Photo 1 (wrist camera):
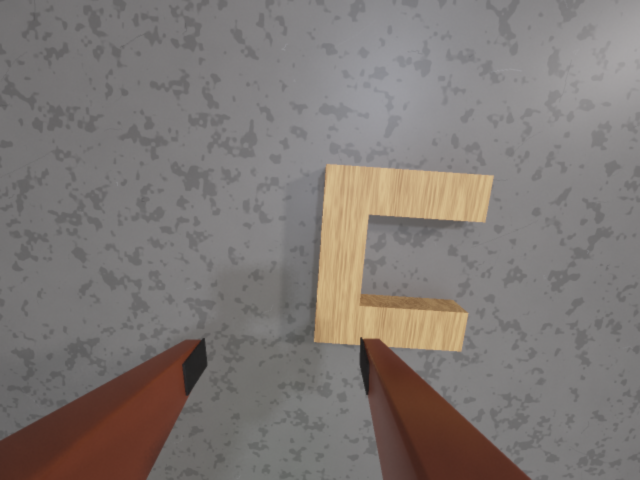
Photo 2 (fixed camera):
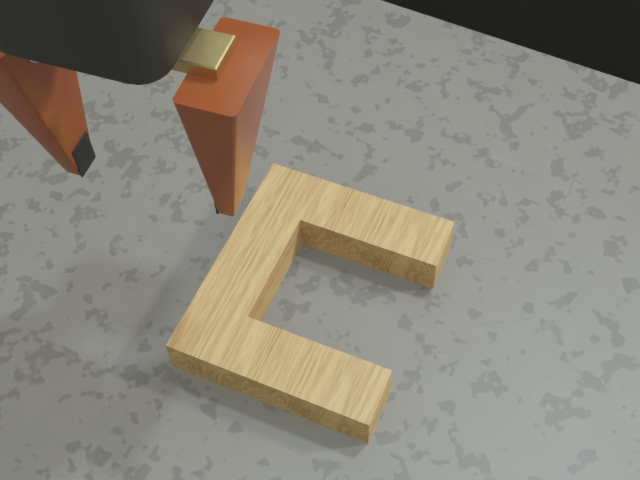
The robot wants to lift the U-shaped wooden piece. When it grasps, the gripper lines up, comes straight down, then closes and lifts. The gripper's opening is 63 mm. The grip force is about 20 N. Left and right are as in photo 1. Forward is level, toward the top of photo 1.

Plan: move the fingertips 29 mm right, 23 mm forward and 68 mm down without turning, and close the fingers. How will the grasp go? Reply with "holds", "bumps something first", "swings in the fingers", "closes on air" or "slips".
closes on air

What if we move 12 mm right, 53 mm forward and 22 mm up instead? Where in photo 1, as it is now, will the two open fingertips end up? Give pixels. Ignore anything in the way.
(202, 232) and (417, 230)

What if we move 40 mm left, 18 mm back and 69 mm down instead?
(192, 314) and (285, 313)

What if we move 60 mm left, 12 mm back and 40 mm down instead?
(131, 328) and (242, 327)
